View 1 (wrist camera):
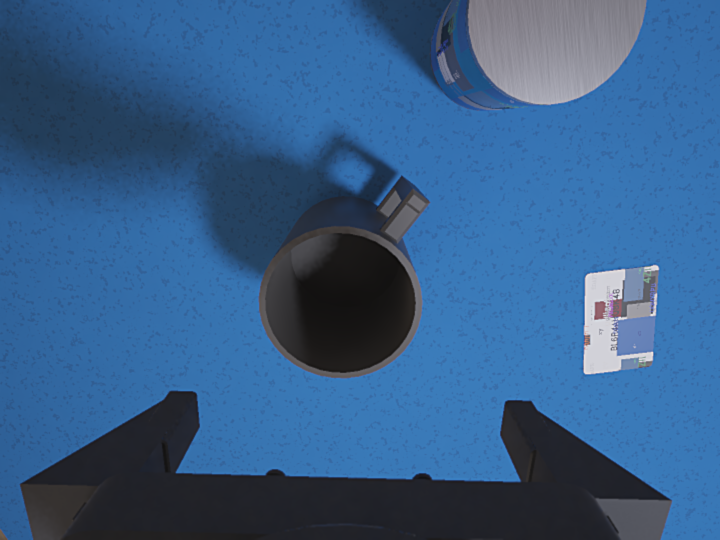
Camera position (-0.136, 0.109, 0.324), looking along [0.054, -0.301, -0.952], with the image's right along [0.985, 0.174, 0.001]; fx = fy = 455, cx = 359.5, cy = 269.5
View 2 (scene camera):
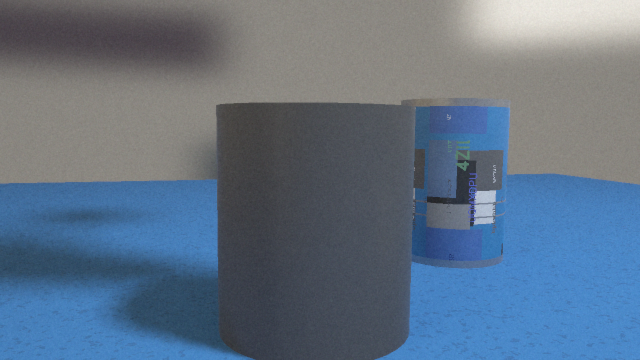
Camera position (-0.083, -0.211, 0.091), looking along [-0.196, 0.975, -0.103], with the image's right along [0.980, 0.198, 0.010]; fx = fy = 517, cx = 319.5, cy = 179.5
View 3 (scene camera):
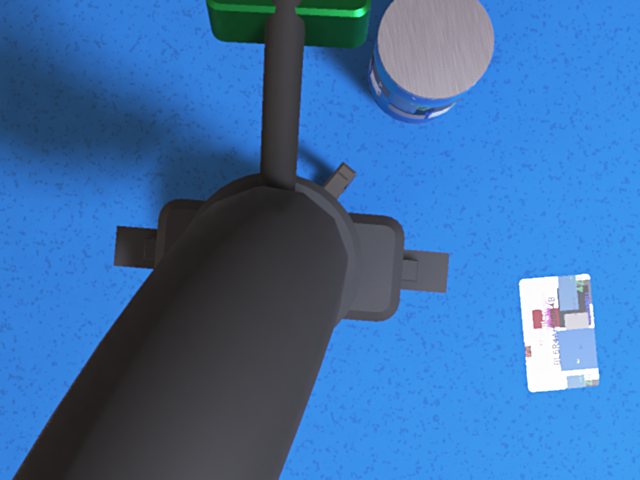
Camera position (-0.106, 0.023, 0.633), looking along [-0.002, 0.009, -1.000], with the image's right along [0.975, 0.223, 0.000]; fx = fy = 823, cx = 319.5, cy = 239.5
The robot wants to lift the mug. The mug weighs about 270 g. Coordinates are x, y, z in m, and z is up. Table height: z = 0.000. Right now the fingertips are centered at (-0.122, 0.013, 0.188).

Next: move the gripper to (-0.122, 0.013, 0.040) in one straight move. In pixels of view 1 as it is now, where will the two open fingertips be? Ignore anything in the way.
(274, 275) and (435, 280)

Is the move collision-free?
No.
